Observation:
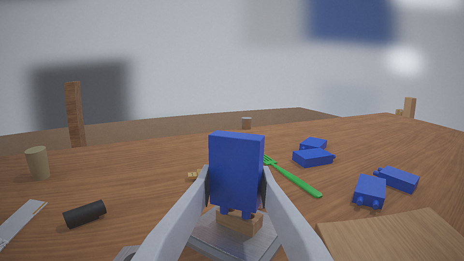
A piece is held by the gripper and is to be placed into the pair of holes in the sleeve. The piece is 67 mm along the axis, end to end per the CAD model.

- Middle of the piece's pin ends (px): (234, 215)
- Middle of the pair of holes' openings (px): (239, 212)
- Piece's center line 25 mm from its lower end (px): (235, 188)
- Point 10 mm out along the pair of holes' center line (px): (239, 202)
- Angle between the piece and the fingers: 90 deg
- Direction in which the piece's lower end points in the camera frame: [-0.02, 0.97, 0.25]
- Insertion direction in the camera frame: [-0.02, 0.97, 0.25]
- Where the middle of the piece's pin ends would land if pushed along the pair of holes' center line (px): (234, 216)
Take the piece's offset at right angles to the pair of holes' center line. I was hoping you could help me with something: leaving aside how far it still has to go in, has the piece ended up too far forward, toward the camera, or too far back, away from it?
forward
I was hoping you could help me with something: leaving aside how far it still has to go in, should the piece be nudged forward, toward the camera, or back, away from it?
back
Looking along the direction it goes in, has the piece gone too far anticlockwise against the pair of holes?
Yes
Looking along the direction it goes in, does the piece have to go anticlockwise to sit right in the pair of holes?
No
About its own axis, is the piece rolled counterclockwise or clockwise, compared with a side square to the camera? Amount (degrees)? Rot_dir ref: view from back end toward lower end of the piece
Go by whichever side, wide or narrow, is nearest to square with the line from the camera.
19 deg clockwise
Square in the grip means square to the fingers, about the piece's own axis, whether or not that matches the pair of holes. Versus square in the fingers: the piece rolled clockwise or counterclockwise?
Clockwise
